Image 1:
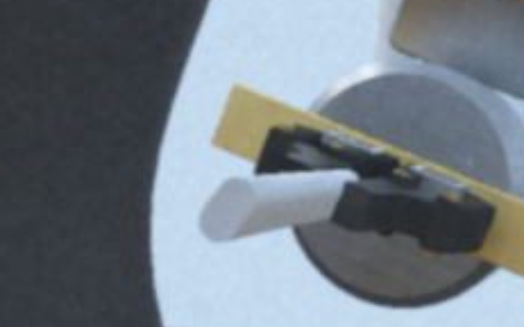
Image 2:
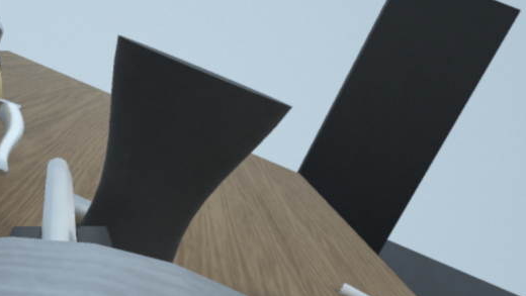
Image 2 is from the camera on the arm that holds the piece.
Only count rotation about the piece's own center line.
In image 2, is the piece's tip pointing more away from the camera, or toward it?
away

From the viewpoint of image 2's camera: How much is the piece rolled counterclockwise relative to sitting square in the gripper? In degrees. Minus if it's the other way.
+18

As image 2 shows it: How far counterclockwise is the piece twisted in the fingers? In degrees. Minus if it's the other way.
+18

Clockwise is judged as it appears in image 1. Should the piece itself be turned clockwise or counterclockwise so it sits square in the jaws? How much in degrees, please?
counterclockwise, 18°
